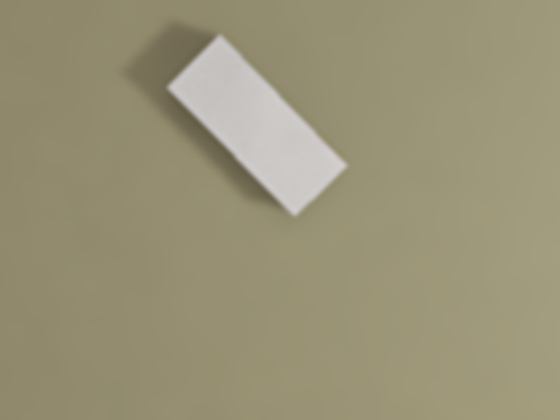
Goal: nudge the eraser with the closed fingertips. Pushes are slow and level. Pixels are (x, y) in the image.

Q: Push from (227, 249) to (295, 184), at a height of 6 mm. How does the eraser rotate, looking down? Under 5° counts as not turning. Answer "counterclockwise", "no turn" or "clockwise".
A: counterclockwise
